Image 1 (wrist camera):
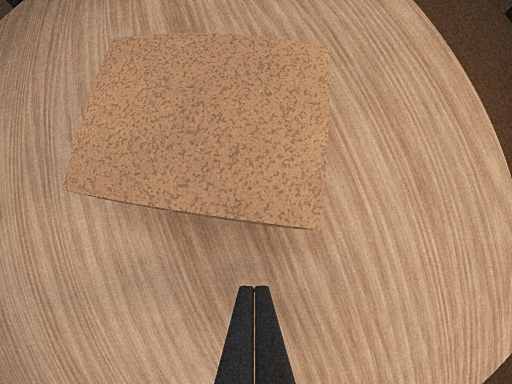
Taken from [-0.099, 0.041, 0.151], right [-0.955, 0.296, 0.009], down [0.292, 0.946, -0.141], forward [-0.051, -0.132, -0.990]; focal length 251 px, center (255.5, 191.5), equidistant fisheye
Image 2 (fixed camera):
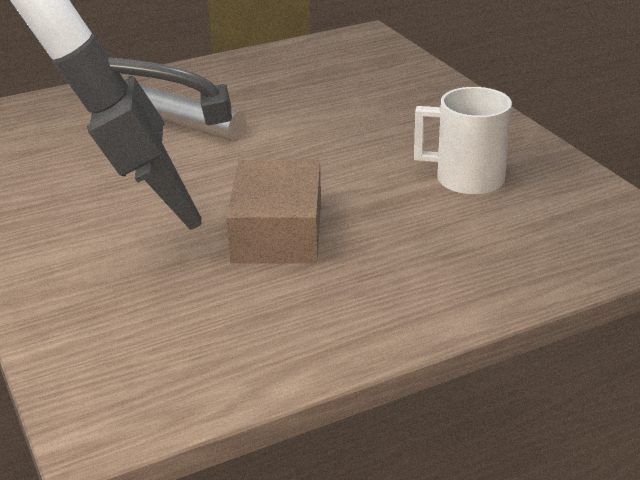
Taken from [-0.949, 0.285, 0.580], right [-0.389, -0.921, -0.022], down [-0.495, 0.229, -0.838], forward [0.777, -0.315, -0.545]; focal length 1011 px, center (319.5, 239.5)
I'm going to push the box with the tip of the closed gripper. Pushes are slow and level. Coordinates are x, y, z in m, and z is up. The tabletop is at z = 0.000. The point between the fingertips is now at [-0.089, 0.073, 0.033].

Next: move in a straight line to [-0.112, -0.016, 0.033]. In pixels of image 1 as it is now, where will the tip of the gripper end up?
[245, 110]

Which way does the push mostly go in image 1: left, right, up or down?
up

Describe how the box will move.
It slides, and turns counterclockwise by about 30° (seen from above).

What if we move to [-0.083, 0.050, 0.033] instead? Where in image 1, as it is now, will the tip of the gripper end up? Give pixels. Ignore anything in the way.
[226, 254]

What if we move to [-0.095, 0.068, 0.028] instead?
[261, 280]

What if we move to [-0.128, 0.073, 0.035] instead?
[330, 270]

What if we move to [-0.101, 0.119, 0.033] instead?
[302, 365]
